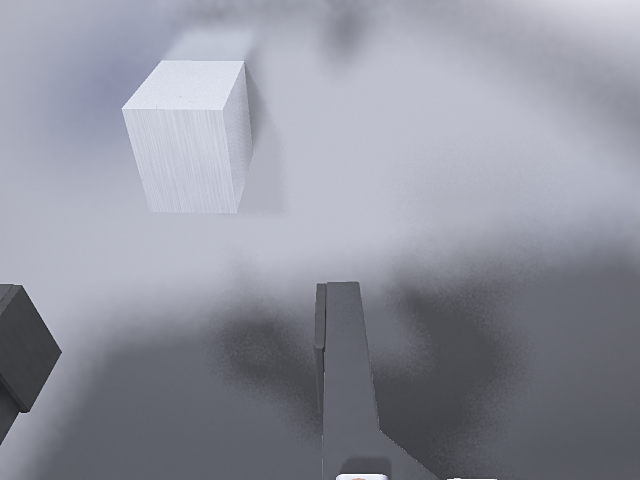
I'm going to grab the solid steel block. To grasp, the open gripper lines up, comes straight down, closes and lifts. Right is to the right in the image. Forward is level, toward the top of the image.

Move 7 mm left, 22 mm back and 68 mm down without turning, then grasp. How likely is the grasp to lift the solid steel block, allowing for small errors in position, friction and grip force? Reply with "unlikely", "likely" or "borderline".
borderline

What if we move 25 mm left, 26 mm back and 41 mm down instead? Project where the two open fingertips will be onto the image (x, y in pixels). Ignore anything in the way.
(55, 275) and (241, 274)

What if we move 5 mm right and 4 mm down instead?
(73, 307) and (340, 306)

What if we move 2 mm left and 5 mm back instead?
(43, 333) and (309, 332)

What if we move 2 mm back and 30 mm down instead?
(100, 241) and (321, 239)
